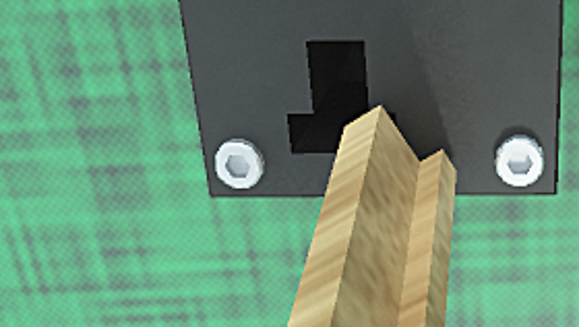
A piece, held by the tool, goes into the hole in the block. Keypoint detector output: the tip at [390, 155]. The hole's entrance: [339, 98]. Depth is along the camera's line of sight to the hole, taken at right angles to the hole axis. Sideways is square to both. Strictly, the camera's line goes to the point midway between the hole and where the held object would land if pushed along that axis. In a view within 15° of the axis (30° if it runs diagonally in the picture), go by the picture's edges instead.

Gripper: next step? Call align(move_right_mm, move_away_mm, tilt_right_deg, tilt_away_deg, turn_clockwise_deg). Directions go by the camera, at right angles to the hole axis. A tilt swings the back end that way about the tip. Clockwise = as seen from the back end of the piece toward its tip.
align(-9.3, -3.7, -3, -6, 30)

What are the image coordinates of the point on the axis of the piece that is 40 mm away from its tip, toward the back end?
[359, 315]

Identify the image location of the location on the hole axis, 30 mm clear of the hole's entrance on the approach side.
[302, 168]

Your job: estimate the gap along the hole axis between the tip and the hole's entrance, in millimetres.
2 mm

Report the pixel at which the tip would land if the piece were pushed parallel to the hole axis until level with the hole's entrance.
[391, 150]

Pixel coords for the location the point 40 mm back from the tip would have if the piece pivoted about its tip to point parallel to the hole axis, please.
[353, 273]
